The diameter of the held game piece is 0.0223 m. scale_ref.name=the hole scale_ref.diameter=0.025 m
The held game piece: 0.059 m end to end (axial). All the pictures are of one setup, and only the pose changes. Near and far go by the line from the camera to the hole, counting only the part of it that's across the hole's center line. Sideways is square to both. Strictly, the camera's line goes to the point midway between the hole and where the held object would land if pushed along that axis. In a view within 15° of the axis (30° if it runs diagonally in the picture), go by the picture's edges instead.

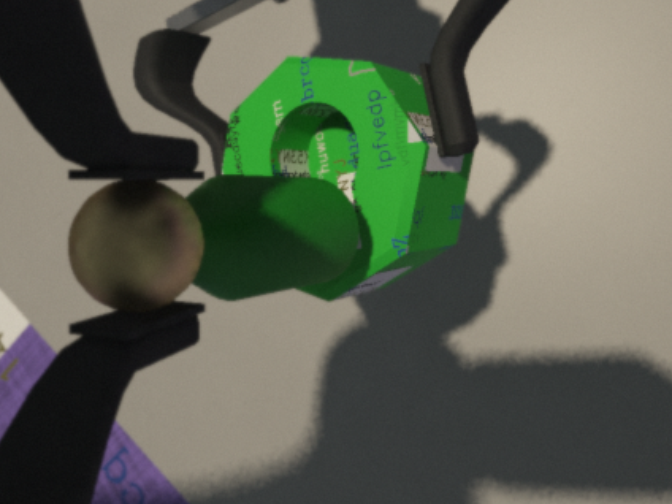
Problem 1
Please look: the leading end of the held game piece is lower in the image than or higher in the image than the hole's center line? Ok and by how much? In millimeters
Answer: 16.6 mm lower
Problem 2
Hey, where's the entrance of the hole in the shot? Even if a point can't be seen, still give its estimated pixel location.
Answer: (311, 155)
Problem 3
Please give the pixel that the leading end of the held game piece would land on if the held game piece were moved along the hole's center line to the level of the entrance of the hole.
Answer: (341, 227)

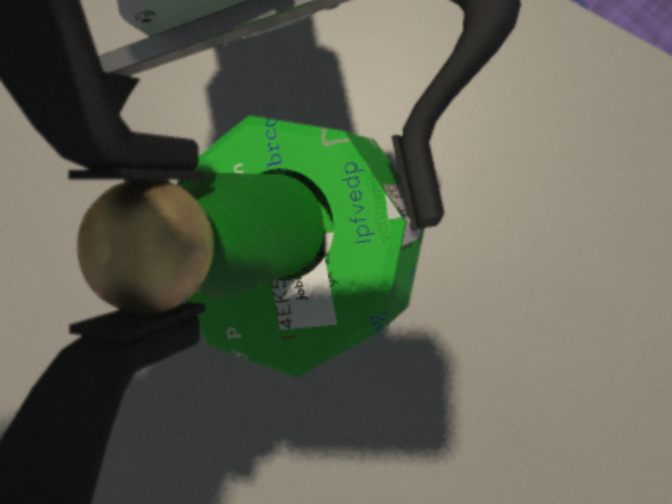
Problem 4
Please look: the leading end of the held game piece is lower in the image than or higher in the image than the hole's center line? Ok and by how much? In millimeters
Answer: 0.0 mm
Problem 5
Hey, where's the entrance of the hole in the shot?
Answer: (279, 224)
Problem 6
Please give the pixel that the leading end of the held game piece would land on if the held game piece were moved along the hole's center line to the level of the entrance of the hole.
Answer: (279, 224)

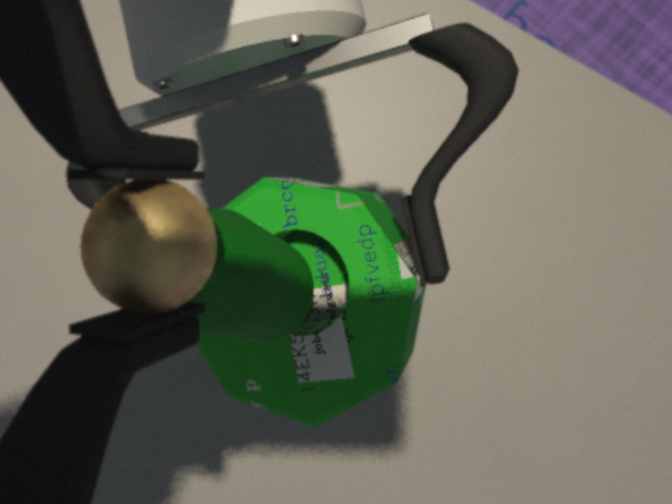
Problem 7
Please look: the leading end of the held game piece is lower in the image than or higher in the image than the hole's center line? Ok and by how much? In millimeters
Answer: 1.5 mm higher
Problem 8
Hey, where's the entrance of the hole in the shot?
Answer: (296, 282)
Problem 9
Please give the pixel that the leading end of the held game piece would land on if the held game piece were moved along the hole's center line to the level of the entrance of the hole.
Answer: (283, 281)

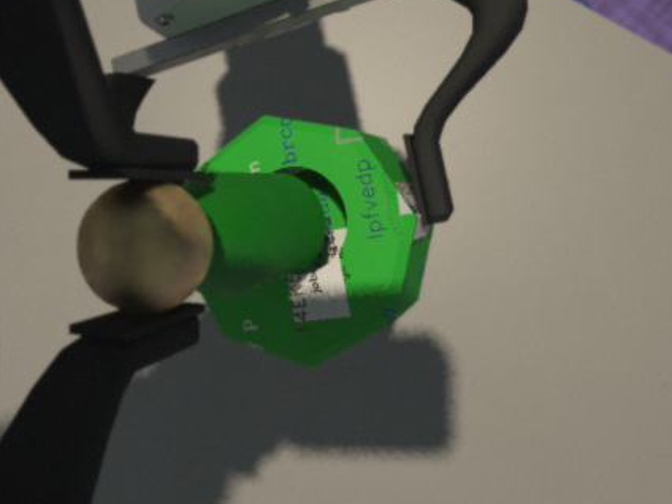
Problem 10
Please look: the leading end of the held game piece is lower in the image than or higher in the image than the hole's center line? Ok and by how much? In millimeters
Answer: 0.2 mm lower
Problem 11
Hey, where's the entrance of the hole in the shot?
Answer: (294, 220)
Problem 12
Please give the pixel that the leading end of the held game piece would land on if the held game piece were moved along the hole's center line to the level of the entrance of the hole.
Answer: (291, 221)

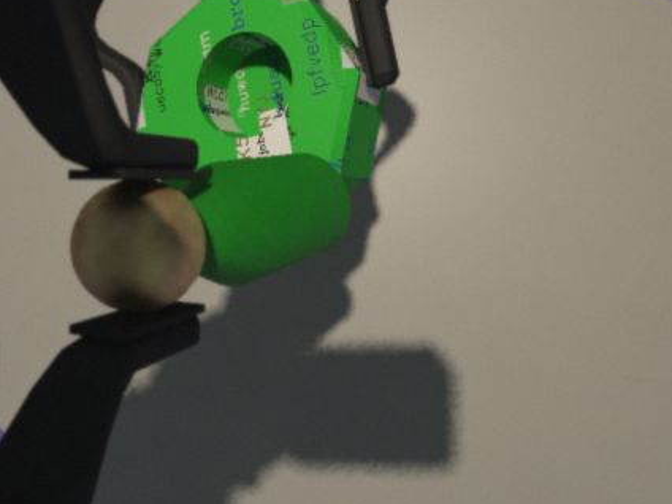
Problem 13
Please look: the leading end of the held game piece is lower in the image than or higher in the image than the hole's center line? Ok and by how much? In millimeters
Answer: 24.2 mm lower
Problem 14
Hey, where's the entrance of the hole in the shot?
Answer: (242, 85)
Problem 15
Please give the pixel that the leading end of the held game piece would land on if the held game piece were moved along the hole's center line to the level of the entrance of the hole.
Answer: (310, 203)

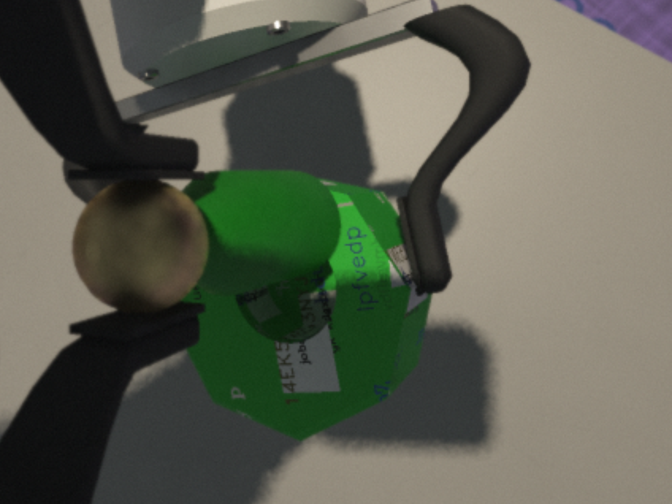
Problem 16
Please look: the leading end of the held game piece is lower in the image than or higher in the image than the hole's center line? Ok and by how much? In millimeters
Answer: 12.9 mm higher
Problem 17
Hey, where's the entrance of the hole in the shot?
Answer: (282, 286)
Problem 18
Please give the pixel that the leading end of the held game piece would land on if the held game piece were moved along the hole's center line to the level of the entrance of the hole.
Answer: (294, 221)
